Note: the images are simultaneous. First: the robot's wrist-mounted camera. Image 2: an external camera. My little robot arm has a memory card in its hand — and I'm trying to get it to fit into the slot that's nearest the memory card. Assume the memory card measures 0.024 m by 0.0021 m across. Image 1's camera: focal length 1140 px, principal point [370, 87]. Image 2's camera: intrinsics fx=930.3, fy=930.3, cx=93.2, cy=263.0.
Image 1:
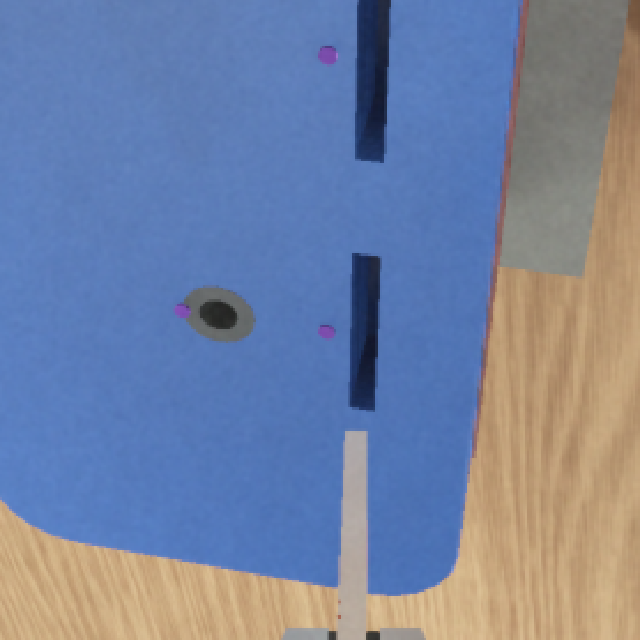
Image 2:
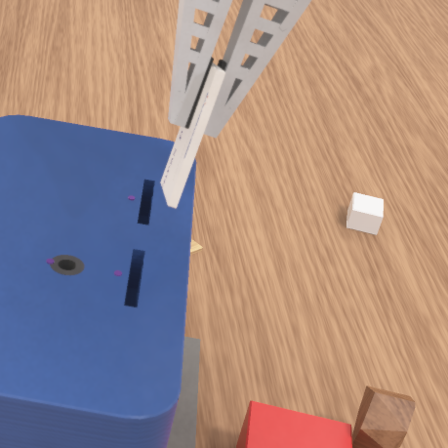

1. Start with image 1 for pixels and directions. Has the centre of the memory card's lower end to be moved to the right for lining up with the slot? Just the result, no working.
No
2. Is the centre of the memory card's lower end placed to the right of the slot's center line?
Yes
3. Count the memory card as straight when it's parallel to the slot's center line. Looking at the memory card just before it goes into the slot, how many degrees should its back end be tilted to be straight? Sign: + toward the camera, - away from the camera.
-20°
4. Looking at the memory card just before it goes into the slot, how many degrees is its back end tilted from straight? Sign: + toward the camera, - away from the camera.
+20°
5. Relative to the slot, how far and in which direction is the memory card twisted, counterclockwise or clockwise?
It's twisted 3° counterclockwise.
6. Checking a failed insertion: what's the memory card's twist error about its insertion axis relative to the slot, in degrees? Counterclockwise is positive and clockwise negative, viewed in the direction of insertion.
3°
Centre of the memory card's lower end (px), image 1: [356, 537]
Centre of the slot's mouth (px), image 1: [364, 336]
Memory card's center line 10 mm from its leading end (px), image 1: [355, 607]
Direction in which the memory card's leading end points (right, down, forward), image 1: [0.00, -0.25, 0.97]
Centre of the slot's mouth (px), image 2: [135, 277]
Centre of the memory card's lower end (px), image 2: [167, 195]
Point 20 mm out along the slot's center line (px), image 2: [147, 211]
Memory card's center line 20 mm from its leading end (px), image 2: [196, 115]
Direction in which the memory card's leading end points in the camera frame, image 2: [-0.31, 0.91, 0.28]
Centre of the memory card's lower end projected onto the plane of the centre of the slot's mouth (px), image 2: [150, 282]
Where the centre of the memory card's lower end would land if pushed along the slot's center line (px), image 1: [397, 347]
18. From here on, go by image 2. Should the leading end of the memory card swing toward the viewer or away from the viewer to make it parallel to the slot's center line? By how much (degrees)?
19° away
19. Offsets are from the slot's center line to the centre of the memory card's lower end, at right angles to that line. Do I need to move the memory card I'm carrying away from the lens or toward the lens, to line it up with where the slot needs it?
I need to move it away from the lens.
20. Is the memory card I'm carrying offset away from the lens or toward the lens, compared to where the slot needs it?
It's offset toward the lens.
